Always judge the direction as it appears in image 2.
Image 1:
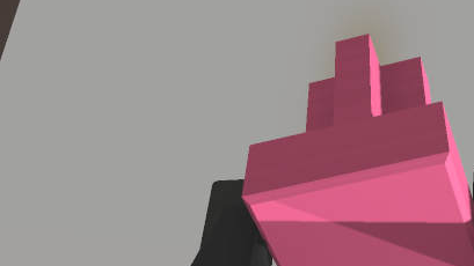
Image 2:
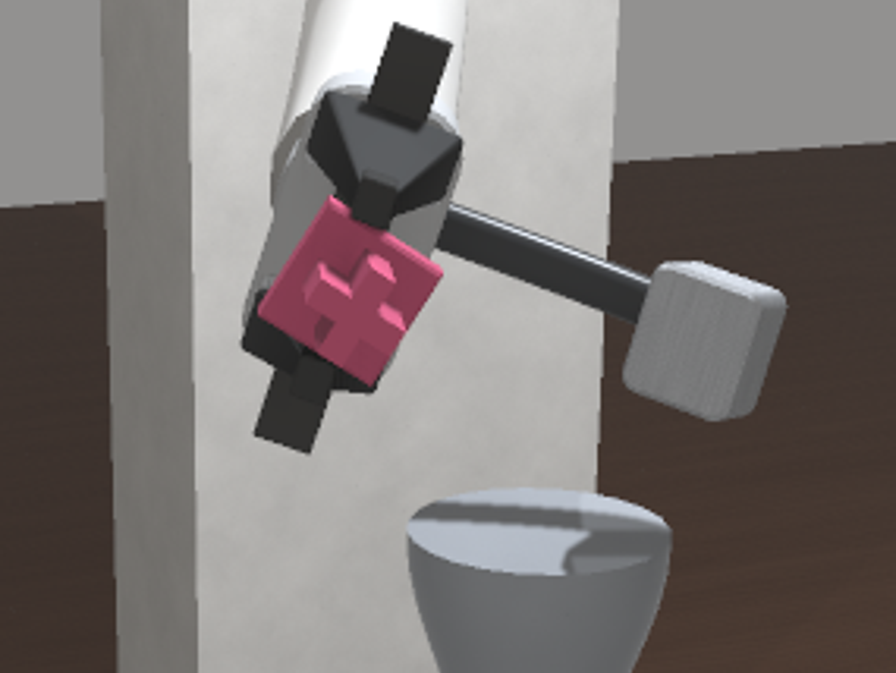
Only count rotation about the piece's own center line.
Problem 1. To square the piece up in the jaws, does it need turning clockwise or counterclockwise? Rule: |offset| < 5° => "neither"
Counterclockwise
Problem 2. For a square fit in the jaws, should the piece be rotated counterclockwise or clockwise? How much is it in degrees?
14° counterclockwise
